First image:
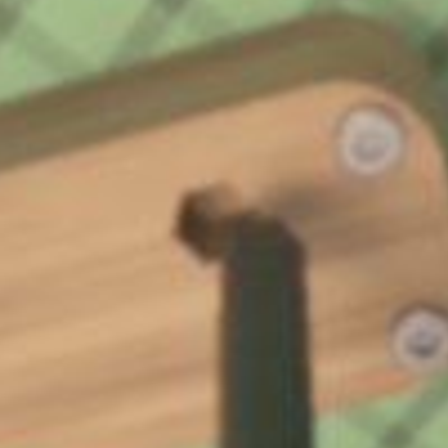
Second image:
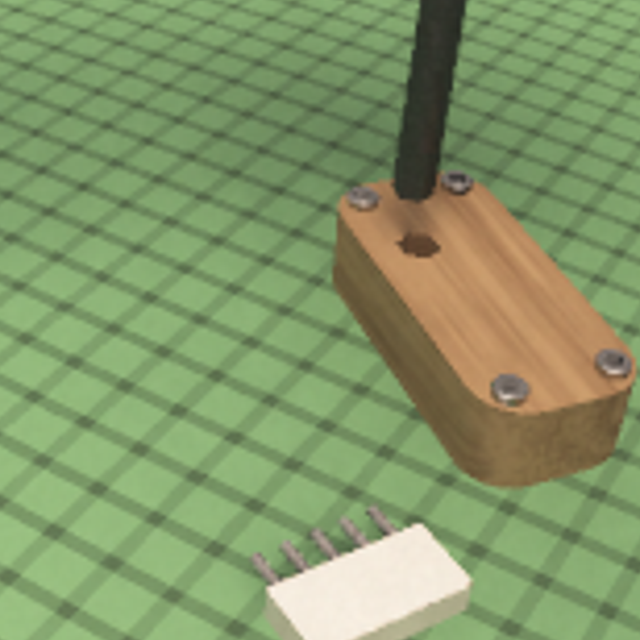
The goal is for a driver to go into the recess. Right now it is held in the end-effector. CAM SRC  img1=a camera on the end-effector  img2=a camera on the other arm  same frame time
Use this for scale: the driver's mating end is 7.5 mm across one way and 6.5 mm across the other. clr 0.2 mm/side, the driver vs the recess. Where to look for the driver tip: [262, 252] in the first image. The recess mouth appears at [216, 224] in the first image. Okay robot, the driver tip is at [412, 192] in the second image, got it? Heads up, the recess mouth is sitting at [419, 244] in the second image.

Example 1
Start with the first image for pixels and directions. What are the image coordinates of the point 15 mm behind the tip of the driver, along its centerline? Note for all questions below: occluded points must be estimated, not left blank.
[264, 344]

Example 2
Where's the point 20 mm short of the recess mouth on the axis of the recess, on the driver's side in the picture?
[212, 335]

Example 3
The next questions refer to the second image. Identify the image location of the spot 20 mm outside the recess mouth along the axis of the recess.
[432, 146]

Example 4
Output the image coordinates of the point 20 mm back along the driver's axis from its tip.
[428, 91]

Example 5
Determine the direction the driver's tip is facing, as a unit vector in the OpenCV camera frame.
[-0.10, 0.75, 0.65]

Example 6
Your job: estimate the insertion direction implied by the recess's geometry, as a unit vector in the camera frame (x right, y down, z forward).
[-0.07, 0.74, 0.67]

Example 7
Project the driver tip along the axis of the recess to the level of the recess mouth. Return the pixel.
[407, 231]

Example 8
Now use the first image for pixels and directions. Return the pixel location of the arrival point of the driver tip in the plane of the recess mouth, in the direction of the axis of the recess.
[262, 209]

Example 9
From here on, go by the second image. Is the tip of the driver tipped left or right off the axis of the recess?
Left

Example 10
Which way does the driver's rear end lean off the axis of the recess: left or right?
Right

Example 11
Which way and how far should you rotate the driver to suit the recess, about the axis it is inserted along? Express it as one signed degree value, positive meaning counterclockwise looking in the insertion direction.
+5.2°

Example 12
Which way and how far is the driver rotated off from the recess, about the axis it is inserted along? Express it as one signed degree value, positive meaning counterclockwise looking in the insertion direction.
-5.2°

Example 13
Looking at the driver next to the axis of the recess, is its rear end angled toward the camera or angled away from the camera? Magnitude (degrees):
1.3° away

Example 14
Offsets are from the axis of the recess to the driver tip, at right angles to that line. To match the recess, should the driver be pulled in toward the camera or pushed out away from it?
Pulled in
